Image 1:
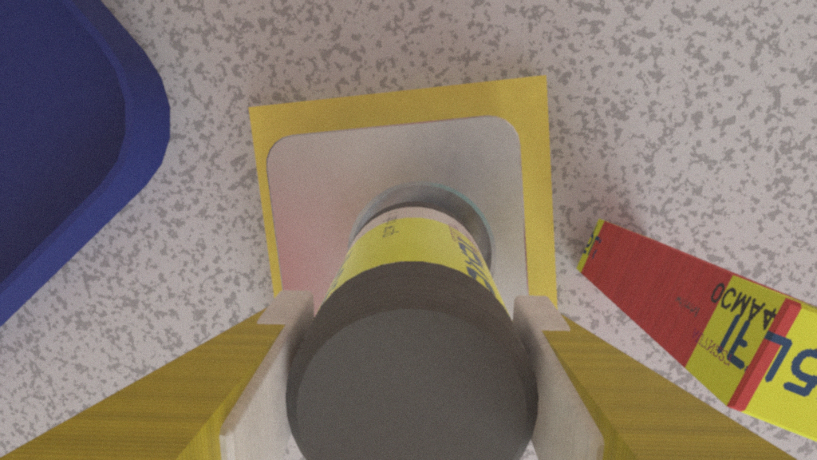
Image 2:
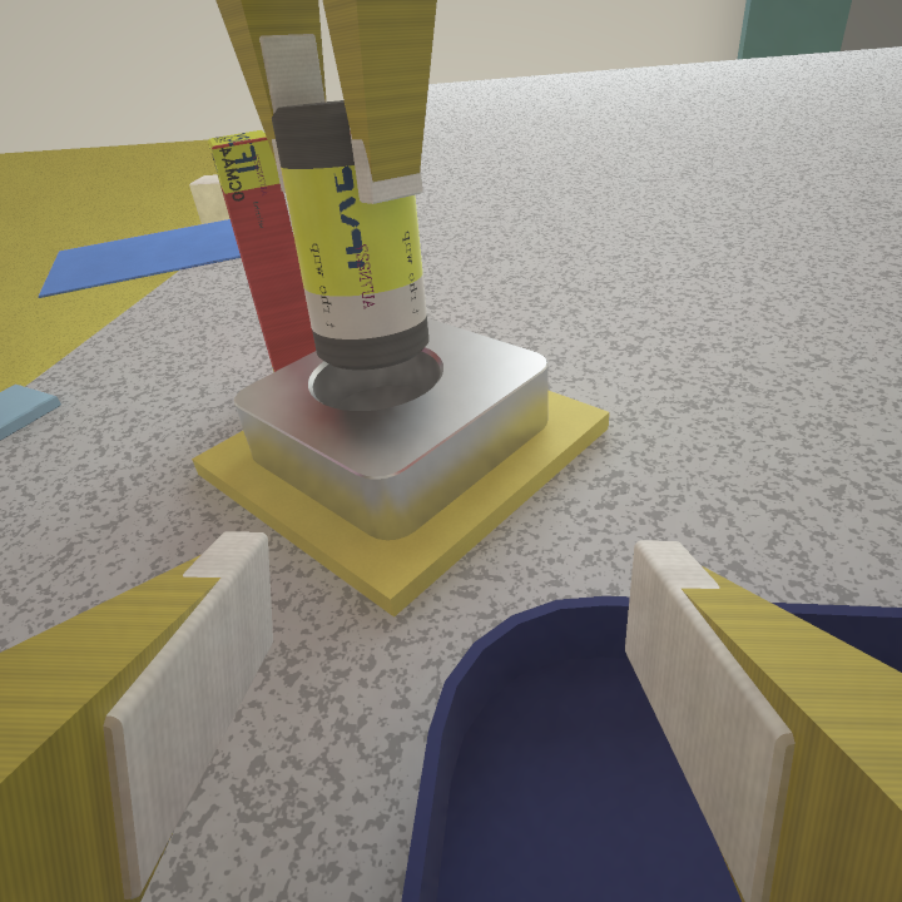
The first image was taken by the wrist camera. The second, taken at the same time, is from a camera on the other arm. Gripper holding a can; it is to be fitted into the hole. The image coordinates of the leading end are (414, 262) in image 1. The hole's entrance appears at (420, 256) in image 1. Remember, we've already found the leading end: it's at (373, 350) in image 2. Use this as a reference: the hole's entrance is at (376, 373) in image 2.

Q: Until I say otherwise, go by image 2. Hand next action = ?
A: Tilt the can's back end 6 degrees closer to the camera, pivoting on its leading end. Then guide it straight in.
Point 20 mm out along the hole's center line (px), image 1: (414, 273)
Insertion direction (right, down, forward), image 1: [0.09, -0.15, 0.98]
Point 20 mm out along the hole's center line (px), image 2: (365, 313)
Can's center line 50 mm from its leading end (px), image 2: (347, 170)
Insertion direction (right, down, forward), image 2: [0.09, 0.80, 0.59]
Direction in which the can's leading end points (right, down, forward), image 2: [0.08, 0.86, 0.50]
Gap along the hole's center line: 8.4 mm
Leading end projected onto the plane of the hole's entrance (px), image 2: (378, 374)
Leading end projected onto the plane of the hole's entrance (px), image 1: (416, 256)
